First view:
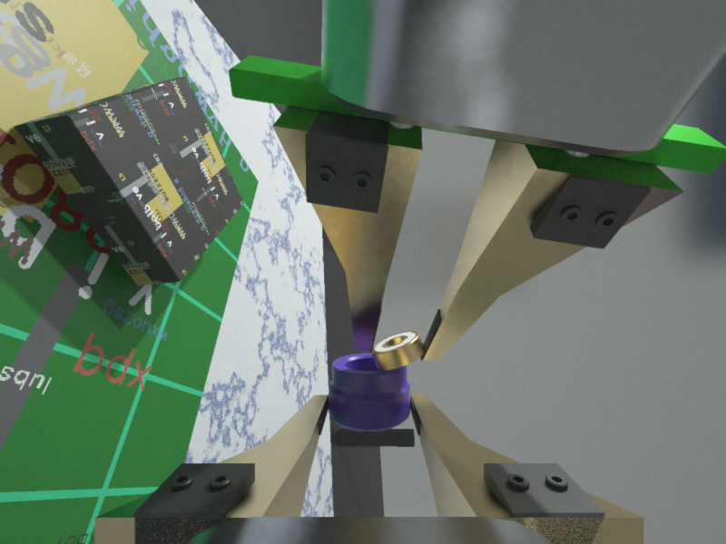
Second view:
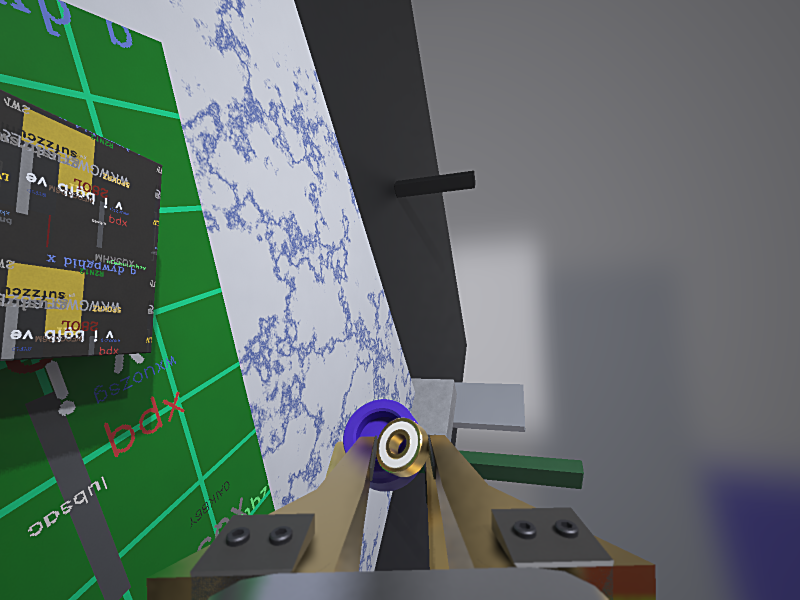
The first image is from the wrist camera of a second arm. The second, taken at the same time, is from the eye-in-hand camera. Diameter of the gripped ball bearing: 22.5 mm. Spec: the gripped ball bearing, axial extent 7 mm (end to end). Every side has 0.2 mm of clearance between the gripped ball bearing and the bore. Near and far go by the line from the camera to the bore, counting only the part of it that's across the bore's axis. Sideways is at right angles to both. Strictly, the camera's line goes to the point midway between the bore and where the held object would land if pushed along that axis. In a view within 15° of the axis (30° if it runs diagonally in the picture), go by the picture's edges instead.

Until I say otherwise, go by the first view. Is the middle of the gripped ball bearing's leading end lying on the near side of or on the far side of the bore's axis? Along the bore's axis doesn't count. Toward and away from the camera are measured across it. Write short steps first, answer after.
The first view: leading end at [400, 357], bore at [369, 362]
The second view: leading end at [406, 449], bore at [379, 432]
Let g be the gap along the axis, d the offset away from the first view's camera, and s the offset to the right in the first view
s ≈ 14.1 mm
In the first view it looks 2.3 mm out along the axis: 0.96 g + 0.28 d - 0.01 s = 2.3
In the second view it looks -11.4 mm out along the axis: 0.45 g + 0.78 d - 0.44 s = -11.4
Solving: g = 5.4 mm, d = -9.8 mm
Final answer: Near side
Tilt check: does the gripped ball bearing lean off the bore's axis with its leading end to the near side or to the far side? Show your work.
If it were straight, the gripped ball bearing would be seen about 75° from end-on
It's seen about 71° from end-on
Its tail end leans 75 - 71 = 4° to the near side, so its leading end points to the far side
Final answer: Far side
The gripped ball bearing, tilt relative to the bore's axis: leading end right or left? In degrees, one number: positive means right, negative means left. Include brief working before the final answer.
Leading end at [400, 357]
10 mm back along its center line: [392, 336]
If it were straight, that would be at [400, 334]
The difference has a component of 8.2 px left
At about 2.3 px/mm, that's 8.2 / 2.3 = 3.6 mm
Its tail end leans asin(3.6 / 10) = 21° that way, so its leading end points right
Final answer: 21
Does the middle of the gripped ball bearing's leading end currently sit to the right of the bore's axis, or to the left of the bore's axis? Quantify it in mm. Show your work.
Leading end at [400, 357], bore at [369, 362]
Gap along the axis ≈ 5.5 mm
Pushed straight in, it lands at [400, 369]
Its miss has a component of 31.2 px right
Scale that way ≈ 2.22 px/mm
Offset = 31.2 / 2.22 = 14.1 mm
Final answer: 14.1 mm right
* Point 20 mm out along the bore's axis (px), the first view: [369, 319]
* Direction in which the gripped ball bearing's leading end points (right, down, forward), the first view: [0.36, 0.93, 0.06]
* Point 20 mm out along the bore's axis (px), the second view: [369, 413]
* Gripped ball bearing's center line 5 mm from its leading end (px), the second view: [400, 445]
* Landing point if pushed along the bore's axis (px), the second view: [408, 453]
